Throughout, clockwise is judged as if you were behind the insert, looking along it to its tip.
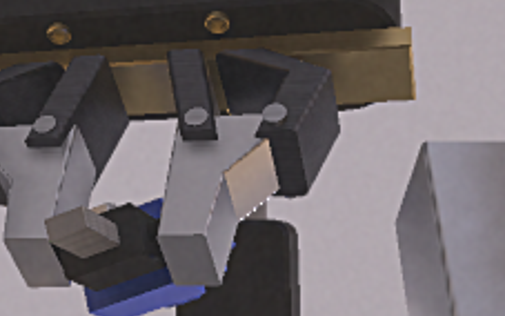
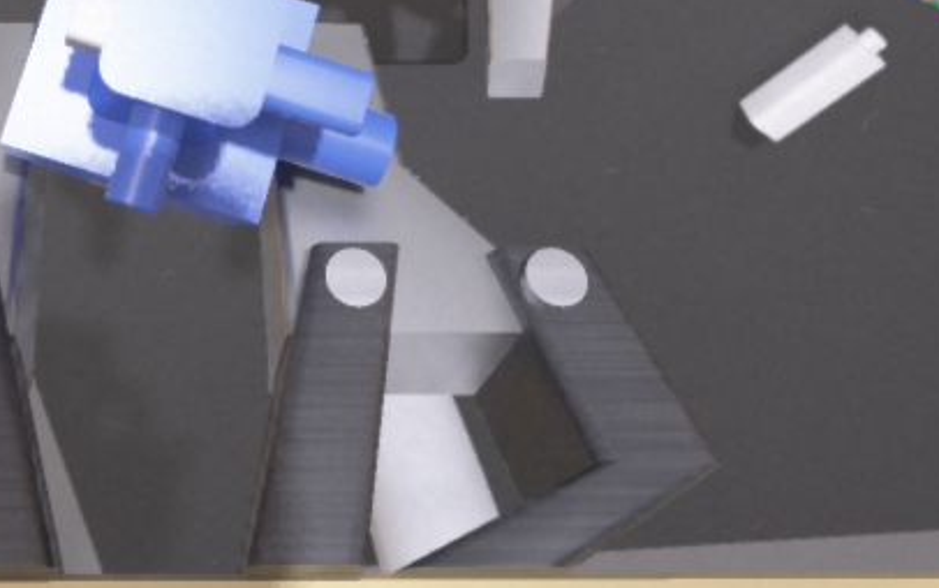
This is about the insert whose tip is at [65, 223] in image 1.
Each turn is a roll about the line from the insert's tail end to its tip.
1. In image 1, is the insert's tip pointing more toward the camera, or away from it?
toward
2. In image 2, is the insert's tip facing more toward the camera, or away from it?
away
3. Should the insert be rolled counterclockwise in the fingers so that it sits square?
yes
